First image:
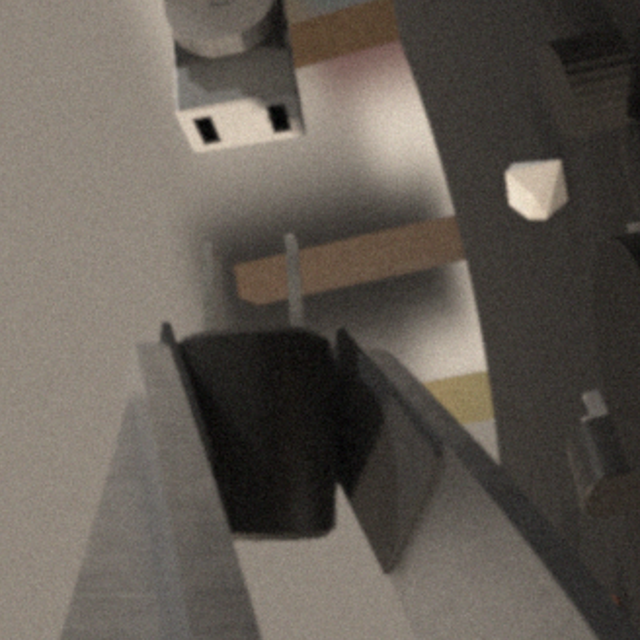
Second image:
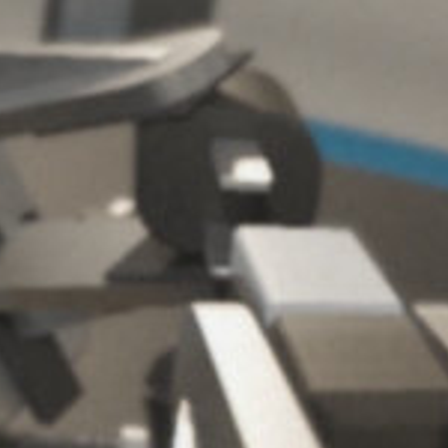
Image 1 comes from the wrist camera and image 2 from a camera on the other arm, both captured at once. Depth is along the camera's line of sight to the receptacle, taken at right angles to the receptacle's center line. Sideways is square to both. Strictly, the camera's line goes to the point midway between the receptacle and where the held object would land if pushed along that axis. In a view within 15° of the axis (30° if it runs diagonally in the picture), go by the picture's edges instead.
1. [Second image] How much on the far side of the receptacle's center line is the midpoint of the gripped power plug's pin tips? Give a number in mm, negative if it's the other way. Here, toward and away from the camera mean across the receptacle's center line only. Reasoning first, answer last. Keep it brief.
The second image: tip at (240, 231), receptacle at (282, 317)
The first image: tip at (251, 245), receptacle at (243, 124)
Let g be the gap along the axis, d the offset away from the second image's camera, and s the offset to the right in the second image
s ≈ -0.2 mm
In the second image it looks 12.2 mm out along the axis: 0.51 g - 0.86 d = 12.2
In the first image it looks 18.6 mm out along the axis: 0.8 g + 0.21 d + 0.56 s = 18.6
Solving: g = 23.5 mm, d = -0.3 mm
=> -0.3
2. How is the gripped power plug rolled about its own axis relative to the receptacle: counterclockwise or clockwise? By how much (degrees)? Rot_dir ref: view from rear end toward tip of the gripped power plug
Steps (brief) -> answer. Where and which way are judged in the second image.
Across its tip, its midline runs from (216, 229) to (264, 232)
Matched to the receptacle, that would run from (216, 229) to (264, 232)
So it's rolled about 0°
=> 0°
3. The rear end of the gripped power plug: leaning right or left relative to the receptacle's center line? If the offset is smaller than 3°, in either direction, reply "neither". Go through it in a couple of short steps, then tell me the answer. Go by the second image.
Tip at (240, 231)
30 mm back along its center line: (221, 154)
If it were straight, that would be at (204, 157)
The difference has a component of 15.8 px right
At about 6.4 px/mm, that's 15.8 / 6.4 = 2.5 mm
Its rear end leans asin(2.5 / 30) = 5° that way, so its tip points left
=> right
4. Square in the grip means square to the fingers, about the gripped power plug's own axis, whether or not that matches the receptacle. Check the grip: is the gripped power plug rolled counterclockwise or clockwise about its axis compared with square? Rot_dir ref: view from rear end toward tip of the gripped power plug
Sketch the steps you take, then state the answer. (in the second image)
Across its tip, its midline runs from (216, 229) to (264, 232)
Square in the fingers, that would run from (217, 240) to (263, 222)
So it's rolled about 27° counterclockwise
=> counterclockwise
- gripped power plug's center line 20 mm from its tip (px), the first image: (256, 374)
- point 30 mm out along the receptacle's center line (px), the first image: (256, 286)
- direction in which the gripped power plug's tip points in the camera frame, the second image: [-0.11, 0.46, -0.88]
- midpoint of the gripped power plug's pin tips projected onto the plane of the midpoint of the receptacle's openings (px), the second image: (279, 315)
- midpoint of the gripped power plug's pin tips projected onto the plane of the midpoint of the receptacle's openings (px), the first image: (241, 123)
